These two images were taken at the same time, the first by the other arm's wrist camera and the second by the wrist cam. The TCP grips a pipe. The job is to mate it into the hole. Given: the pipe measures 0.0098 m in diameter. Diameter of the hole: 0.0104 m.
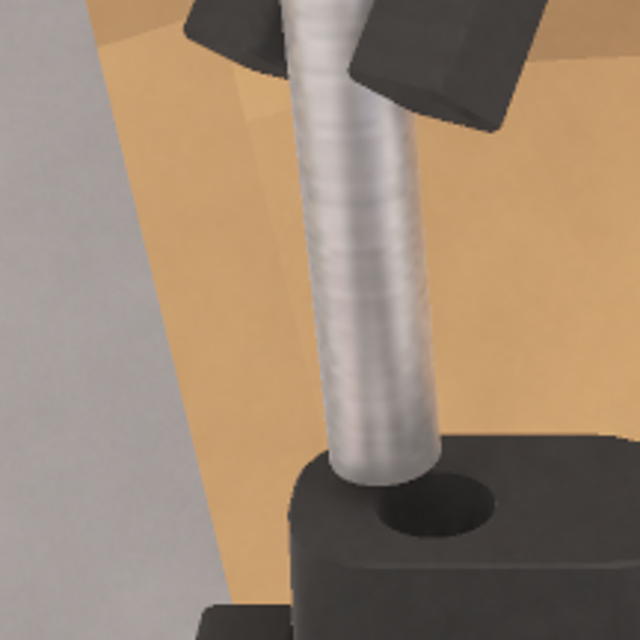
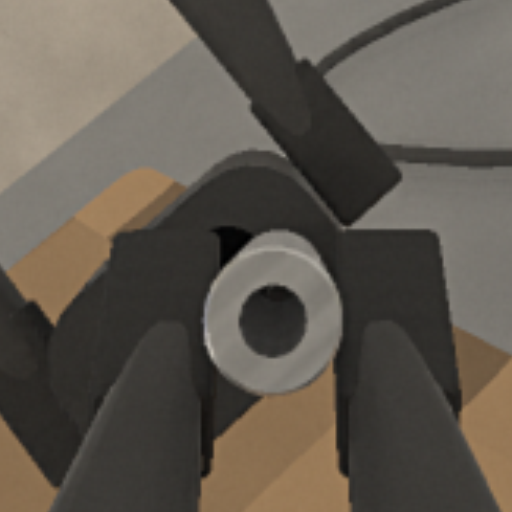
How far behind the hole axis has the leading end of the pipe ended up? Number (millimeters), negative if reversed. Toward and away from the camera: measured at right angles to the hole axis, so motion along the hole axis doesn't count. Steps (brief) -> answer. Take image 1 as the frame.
Tip at x=385, y=452, hole at x=435, y=503
Gap along the axis ≈ 2.8 mm
Pushed straight in, it lands at x=386, y=480
Its miss has a component of 24.6 px away from the viewer
Scale that way ≈ 6.18 px/mm
Offset = 24.6 / 6.18 = 4.0 mm
Answer: +4.0

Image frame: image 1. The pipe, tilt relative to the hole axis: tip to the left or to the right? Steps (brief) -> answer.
Tip at x=385, y=452
30 mm back along its center line: x=356, y=136
If it were straight, that would be at x=378, y=126
The difference has a component of 21.3 px to the left
At about 12.32 px/mm, that's 21.3 / 12.32 = 1.7 mm
Its back end leans asin(1.7 / 30) = 3° that way, so its tip points to the right
Answer: Right

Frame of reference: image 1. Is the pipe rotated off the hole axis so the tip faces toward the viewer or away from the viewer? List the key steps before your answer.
Tip at x=385, y=452
30 mm back along its center line: x=356, y=136
If it were straight, that would be at x=378, y=126
The difference has a component of 7.9 px toward the viewer
At about 3.79 px/mm, that's 7.9 / 3.79 = 2.1 mm
Its back end leans asin(2.1 / 30) = 4° that way, so its tip points away from the viewer
Answer: Away

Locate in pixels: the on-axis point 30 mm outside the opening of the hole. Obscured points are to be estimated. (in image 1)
x=431, y=173

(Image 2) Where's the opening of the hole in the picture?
x=226, y=275

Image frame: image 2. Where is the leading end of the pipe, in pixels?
x=278, y=278

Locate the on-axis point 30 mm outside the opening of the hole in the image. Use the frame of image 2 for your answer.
x=215, y=321

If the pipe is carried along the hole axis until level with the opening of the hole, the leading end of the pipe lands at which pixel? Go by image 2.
x=278, y=274
